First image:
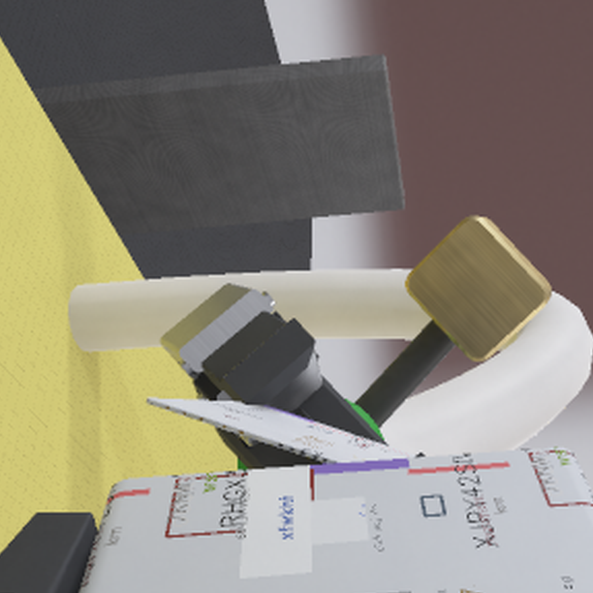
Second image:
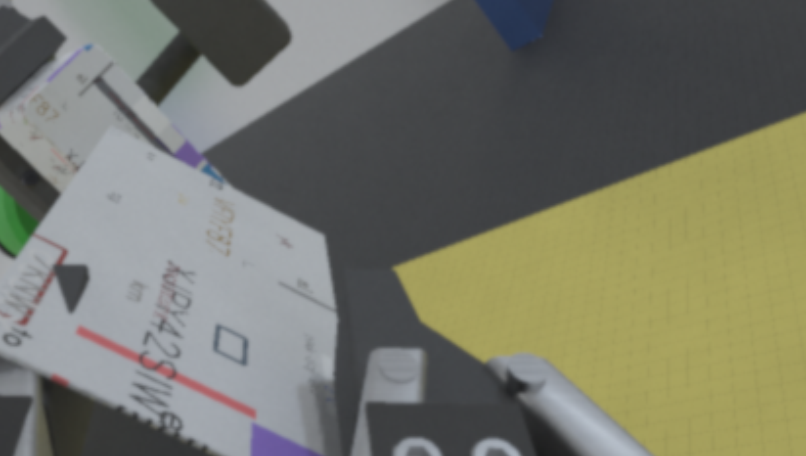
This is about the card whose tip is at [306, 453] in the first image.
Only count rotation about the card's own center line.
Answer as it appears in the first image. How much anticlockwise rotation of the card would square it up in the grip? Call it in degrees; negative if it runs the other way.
-28
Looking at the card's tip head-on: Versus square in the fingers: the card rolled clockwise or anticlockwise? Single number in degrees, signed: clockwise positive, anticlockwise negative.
-28
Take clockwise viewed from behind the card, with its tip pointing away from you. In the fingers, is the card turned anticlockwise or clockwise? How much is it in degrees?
28° clockwise
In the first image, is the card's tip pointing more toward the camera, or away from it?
toward
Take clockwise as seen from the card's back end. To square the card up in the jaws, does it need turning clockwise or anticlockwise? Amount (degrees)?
28° anticlockwise
